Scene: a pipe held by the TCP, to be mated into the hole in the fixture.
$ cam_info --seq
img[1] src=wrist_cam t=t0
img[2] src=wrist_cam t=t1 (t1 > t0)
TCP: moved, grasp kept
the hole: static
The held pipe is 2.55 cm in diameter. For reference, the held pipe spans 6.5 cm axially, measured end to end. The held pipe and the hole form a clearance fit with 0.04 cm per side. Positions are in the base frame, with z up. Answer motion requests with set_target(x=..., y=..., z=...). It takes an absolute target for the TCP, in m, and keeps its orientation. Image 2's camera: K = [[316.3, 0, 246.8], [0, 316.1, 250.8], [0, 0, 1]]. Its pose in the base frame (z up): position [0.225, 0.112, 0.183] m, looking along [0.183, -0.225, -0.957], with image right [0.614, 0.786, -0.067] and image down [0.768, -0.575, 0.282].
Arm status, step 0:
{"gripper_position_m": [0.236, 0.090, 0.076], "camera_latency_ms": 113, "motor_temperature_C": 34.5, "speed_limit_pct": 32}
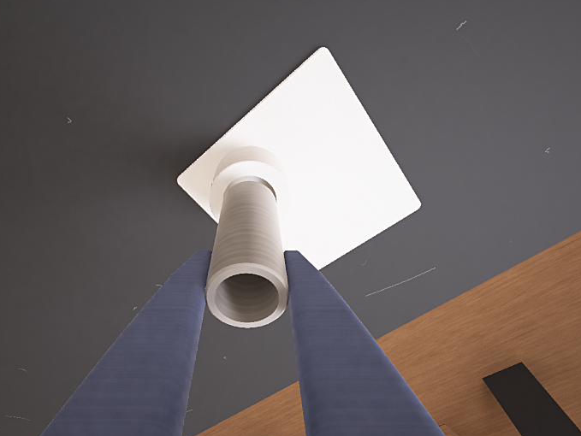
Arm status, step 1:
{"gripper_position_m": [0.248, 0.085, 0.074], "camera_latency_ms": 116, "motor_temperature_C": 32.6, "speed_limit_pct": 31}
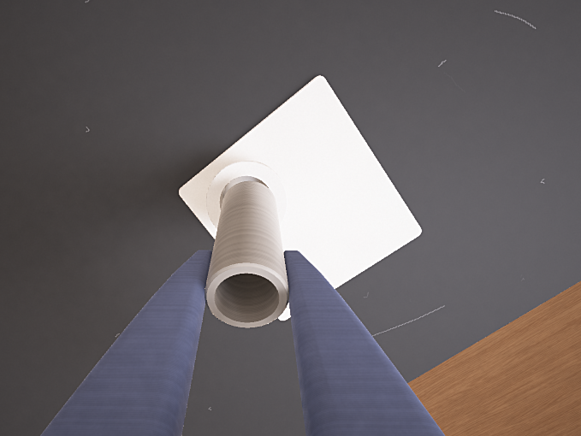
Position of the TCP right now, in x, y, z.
[0.248, 0.085, 0.074]
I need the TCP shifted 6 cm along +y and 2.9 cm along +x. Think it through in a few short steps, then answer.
Now at [0.248, 0.085, 0.074]
Move by [0.029, 0.060, 0.000]
x: 0.248 + 0.029 = 0.277
y: 0.085 + 0.060 = 0.145
z: 0.074 + 0.000 = 0.074
Final answer: set_target(x=0.277, y=0.145, z=0.074)
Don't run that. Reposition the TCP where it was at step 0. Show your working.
Now at [0.248, 0.085, 0.074]
Move by [-0.012, 0.005, 0.002]
x: 0.248 - 0.012 = 0.236
y: 0.085 + 0.005 = 0.090
z: 0.074 + 0.002 = 0.076
Final answer: set_target(x=0.236, y=0.090, z=0.076)
